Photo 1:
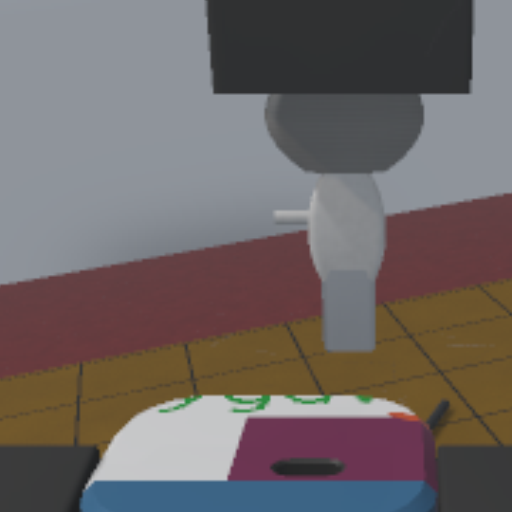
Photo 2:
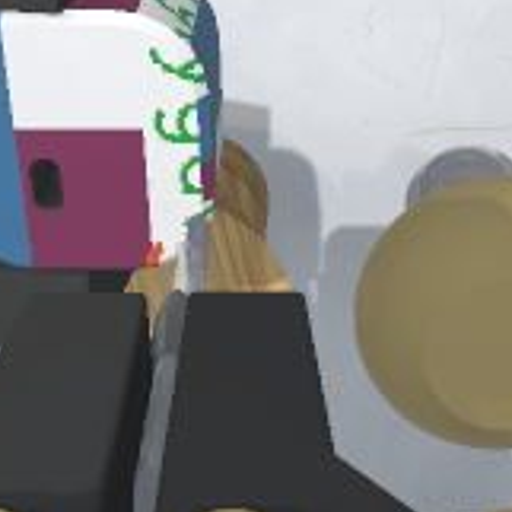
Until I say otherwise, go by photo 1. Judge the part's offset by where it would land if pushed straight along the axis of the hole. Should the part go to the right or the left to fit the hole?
It should go to the left.

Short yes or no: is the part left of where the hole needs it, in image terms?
No

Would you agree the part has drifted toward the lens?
No

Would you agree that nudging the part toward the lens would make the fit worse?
No
